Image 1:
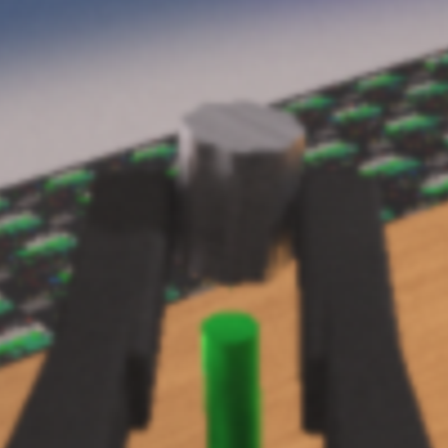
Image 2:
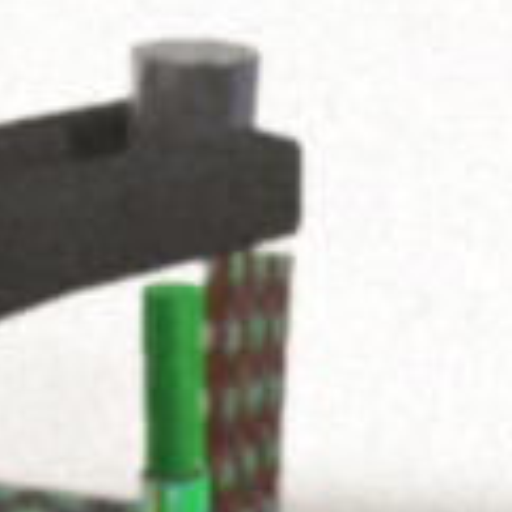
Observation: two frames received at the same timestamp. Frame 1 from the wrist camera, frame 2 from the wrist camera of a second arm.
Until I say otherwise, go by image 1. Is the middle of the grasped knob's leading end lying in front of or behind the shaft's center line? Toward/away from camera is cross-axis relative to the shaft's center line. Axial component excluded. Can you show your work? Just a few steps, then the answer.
Image 1: leading end at [231, 258], shaft at [229, 326]
Image 2: leading end at [187, 213], shaft at [169, 287]
Let g be the gap along the axis, d the offset away from image 1's camera, and s the offset to the right in image 1
s ≈ 0.5 mm
In image 1 it looks 8.7 mm out along the axis: 0.84 g + 0.54 d = 8.7
In image 2 it looks 2.4 mm across the axis (right is positive): 0.81 d + 0.59 s = 2.4
Solving: g = 8.7 mm, d = 2.6 mm
So: Behind
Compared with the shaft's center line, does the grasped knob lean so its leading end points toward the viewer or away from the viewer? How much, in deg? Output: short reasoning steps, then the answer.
Leading end at [231, 258]
10 mm back along its center line: [237, 188]
If it were straight, that would be at [228, 188]
The difference has a component of 0.1 px toward the viewer
At about 3.62 px/mm, that's 0.1 / 3.62 = 0.0 mm
Its tail end leans asin(0.0 / 10) = 0° that way
So: 0°
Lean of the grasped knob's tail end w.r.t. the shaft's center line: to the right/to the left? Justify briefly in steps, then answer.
Leading end at [231, 258]
10 mm back along its center line: [237, 188]
If it were straight, that would be at [228, 188]
The difference has a component of 9.1 px to the right
At about 8.01 px/mm, that's 9.1 / 8.01 = 1.1 mm
Its tail end leans asin(1.1 / 10) = 6° that way, so its leading end points to the left
So: Right
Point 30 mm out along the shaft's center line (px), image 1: [220, 113]
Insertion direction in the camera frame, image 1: [0.04, 0.90, 0.44]
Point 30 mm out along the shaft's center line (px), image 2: [164, 23]
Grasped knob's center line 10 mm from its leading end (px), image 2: [192, 128]
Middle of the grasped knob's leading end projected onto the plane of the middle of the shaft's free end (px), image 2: [188, 284]
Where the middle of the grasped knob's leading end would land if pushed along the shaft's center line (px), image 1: [233, 315]
